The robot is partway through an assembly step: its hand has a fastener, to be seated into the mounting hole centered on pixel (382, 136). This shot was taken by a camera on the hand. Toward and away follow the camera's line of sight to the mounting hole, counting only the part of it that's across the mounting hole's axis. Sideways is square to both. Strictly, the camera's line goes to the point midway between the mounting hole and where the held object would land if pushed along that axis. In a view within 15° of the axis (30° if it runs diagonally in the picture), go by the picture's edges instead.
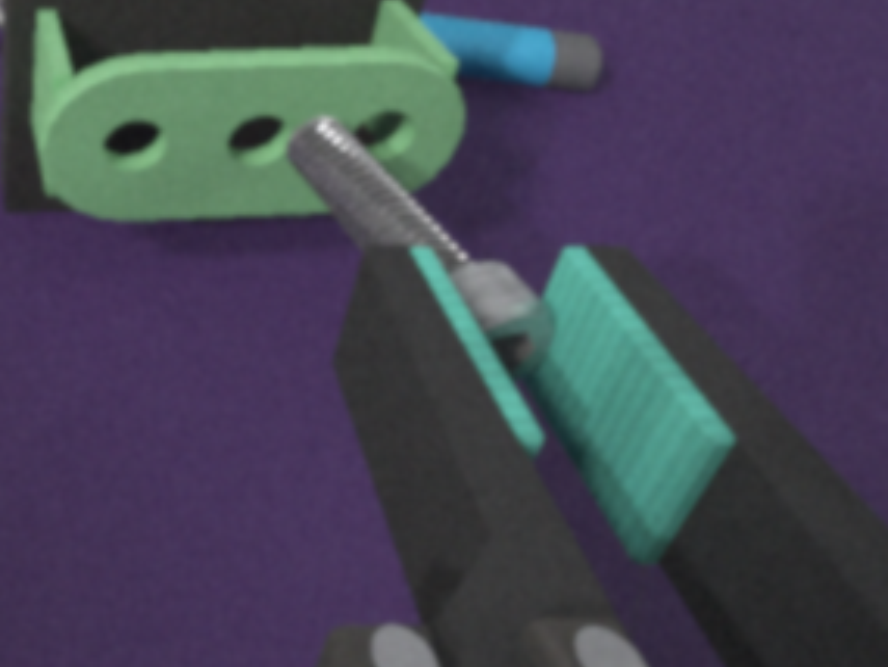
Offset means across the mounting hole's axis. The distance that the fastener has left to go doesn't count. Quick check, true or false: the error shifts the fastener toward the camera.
True
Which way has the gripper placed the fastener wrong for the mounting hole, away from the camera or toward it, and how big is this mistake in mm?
Toward the camera, 10 mm.
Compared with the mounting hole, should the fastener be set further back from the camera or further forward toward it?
Further back
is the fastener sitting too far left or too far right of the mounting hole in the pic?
too far left
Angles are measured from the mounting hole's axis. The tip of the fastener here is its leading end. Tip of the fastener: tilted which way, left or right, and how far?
8° to the left
